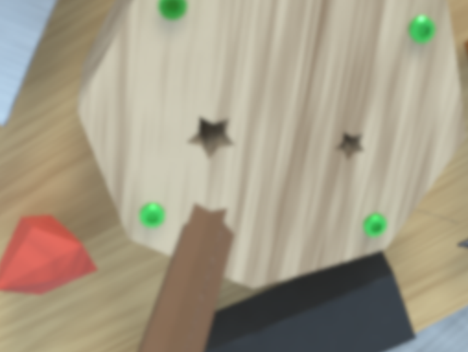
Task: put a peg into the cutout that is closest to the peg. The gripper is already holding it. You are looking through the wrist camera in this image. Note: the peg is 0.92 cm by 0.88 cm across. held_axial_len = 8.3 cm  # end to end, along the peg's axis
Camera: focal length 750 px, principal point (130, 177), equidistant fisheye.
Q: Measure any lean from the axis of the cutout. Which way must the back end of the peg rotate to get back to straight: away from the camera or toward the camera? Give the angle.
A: Toward the camera, 2°
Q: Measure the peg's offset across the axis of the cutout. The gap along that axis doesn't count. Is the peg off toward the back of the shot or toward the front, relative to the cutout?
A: Toward the back
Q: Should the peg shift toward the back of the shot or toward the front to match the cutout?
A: Toward the front
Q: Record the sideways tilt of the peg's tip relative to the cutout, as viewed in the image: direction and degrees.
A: Right, 18°
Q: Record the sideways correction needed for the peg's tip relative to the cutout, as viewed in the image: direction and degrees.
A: Left, 18°
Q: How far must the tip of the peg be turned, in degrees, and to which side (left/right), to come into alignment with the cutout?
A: 18 degrees, left
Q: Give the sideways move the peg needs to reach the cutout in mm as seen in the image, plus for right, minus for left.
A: +4 mm
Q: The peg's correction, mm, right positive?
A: 4 mm
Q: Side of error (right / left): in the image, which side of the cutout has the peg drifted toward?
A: Left
